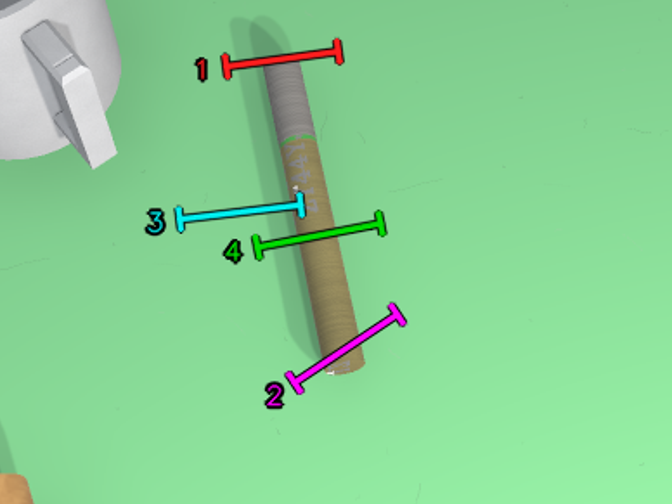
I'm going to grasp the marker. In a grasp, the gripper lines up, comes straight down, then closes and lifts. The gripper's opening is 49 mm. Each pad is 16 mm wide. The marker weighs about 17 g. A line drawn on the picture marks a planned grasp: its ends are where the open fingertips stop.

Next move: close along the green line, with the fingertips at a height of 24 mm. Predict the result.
The fingers miss it, and close on air.
